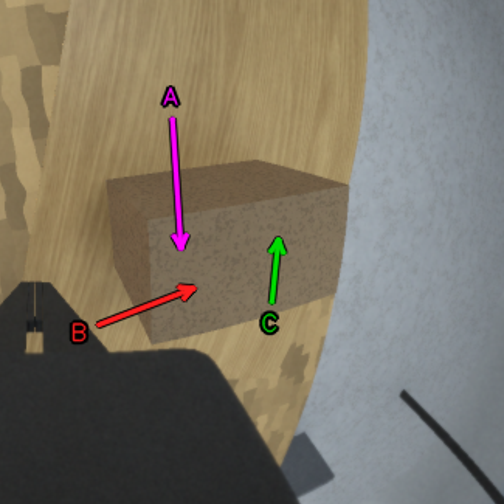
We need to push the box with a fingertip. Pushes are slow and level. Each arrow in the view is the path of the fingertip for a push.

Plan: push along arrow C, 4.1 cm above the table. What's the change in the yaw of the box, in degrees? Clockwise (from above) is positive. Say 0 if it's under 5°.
-17

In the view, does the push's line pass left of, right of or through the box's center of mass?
Right of it

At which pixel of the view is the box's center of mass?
[220, 232]

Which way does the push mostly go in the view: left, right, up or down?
up

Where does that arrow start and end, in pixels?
From [271, 302] to [278, 239]
